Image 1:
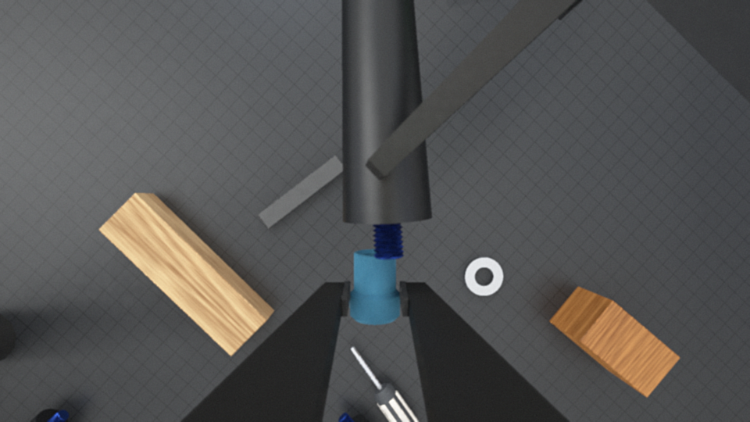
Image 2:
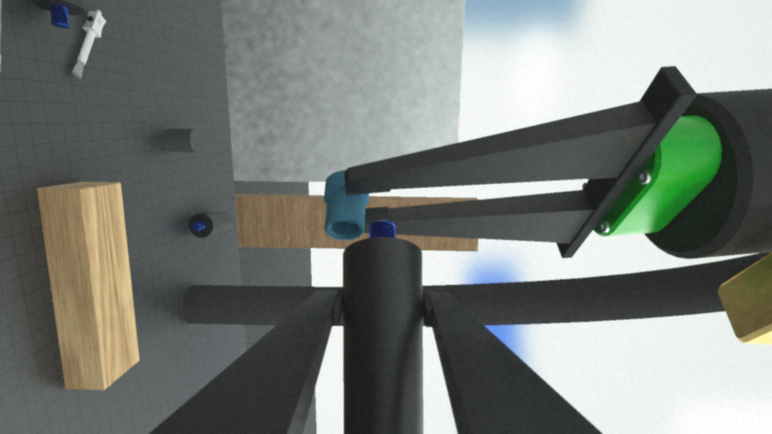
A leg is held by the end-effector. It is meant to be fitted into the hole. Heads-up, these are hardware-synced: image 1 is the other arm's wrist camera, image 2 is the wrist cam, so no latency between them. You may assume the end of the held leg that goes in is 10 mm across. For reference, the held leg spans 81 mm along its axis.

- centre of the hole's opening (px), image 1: (375, 252)
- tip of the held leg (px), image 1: (388, 256)
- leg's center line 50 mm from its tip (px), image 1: (382, 100)
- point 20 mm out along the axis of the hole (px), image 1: (375, 196)
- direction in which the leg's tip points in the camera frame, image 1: [0.05, 1.00, 0.08]
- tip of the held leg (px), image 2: (382, 226)
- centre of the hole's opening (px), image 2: (344, 230)
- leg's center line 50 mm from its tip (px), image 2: (383, 364)
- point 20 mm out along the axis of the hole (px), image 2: (341, 277)
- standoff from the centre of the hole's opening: 1.0 mm
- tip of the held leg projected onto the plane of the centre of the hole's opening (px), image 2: (382, 224)
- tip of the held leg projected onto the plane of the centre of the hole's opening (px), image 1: (388, 259)
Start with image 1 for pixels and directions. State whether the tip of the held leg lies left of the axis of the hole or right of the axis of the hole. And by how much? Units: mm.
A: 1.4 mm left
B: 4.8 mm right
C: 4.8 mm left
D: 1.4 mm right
B
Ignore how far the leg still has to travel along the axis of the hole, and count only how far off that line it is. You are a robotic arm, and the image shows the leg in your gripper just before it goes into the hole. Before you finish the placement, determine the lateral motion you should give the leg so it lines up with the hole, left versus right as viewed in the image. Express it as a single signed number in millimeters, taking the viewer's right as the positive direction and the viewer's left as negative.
-4.8 mm
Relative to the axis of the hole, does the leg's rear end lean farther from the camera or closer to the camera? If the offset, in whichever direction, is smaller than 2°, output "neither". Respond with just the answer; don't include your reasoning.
neither
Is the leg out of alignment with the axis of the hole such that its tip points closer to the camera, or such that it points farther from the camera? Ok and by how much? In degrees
farther, 1°
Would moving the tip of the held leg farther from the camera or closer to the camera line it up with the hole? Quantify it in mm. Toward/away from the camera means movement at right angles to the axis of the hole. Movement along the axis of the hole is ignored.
farther, 14.5 mm
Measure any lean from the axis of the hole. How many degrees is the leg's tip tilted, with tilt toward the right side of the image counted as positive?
3°
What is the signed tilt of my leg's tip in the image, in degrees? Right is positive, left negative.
3°
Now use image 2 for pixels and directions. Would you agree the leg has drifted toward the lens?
Yes
